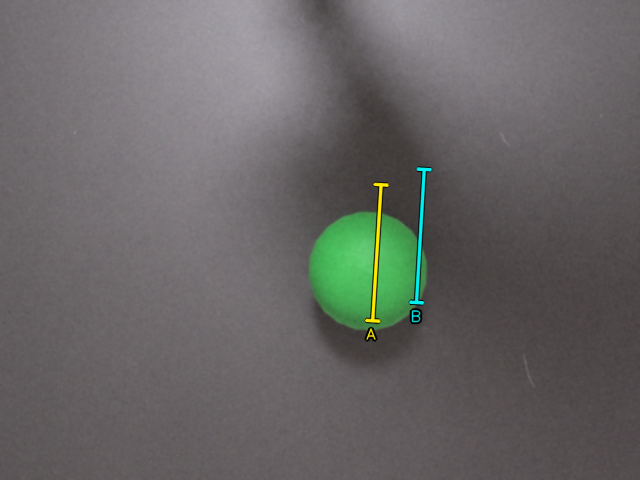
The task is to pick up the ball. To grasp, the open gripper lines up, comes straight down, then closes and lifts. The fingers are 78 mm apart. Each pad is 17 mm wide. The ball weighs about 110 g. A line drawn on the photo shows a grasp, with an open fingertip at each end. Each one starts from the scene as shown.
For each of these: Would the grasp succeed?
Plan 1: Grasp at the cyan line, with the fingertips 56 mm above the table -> No.
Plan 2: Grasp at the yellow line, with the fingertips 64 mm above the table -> No.
